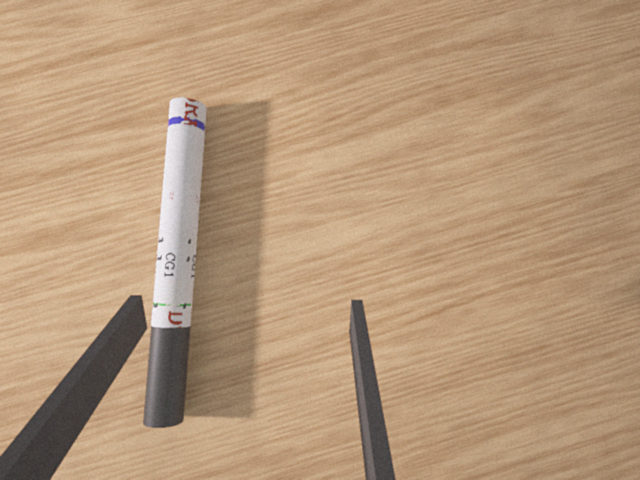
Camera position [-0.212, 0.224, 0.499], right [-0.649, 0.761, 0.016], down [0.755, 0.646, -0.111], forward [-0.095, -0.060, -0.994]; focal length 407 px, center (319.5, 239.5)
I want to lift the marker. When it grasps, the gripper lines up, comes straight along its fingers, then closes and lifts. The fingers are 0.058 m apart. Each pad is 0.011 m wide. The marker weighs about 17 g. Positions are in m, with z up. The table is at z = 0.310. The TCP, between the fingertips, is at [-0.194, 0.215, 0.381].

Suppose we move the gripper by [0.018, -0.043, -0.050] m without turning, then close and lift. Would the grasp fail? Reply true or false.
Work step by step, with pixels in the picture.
Open fingertips: [89, 267] and [231, 270]
Their height above the table: 0.021 m
Way in: clear.
Between the pads: nothing. They close 0.003 m short of it.
Answer: true
